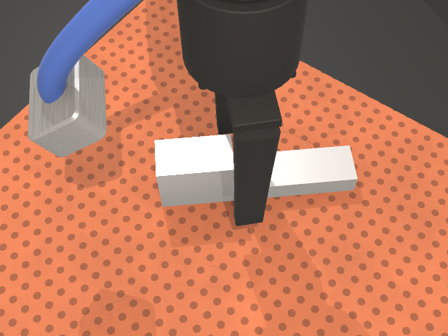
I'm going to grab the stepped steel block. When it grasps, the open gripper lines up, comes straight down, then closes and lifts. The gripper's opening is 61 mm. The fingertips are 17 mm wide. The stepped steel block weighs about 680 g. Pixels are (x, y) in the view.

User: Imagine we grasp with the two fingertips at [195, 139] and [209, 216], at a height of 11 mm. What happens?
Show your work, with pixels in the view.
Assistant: Way in: clear.
The fingers overlap it by 30 mm from their tips.
Width at the pads: 27 mm
Once gripped, the pads press on it head-on.
Weight: about 680 g
Center of mass: [233, 171], 21 mm horizontally from the middle of where it's gripped
The pads can hold that.
Answer: It's held firmly, and lifts cleanly.
